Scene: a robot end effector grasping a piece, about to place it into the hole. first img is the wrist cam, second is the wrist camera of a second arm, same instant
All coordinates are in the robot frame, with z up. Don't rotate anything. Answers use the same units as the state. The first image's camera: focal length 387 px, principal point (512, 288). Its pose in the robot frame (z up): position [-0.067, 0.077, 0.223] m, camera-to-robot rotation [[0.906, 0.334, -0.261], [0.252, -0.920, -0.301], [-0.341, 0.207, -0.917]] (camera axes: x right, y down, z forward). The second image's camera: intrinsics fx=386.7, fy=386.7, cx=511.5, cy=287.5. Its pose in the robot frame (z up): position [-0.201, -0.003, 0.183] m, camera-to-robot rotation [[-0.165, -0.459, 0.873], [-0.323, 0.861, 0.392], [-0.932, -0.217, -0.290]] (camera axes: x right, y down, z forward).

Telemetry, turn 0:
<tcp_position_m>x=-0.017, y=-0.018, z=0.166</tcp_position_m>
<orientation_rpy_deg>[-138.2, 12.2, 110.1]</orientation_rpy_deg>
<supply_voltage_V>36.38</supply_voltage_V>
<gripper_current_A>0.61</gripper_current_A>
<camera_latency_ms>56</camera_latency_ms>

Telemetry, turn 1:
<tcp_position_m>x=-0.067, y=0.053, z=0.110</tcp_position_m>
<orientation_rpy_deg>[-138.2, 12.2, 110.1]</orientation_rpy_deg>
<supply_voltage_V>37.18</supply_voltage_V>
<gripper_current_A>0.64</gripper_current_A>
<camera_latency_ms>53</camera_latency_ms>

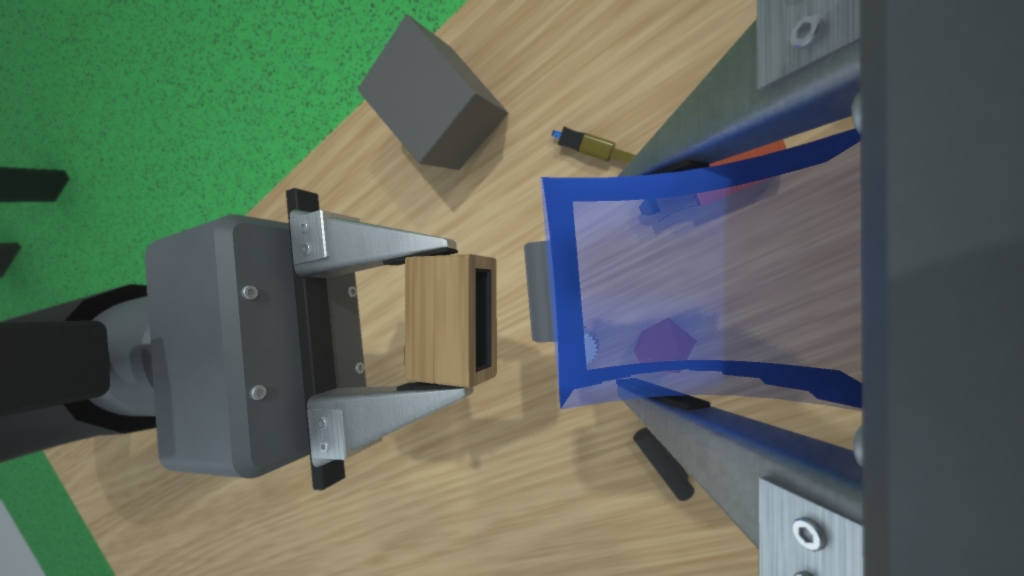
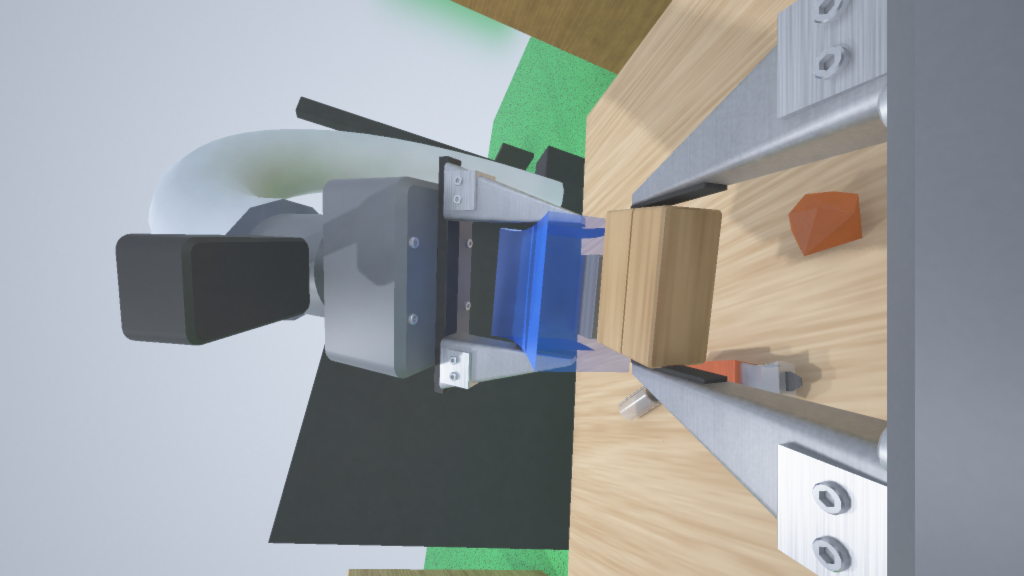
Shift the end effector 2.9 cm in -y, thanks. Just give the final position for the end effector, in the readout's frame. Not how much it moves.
x=-0.067, y=0.024, z=0.110
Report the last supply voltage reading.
37.18 V
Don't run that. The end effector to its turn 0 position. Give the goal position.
x=-0.017, y=-0.018, z=0.166
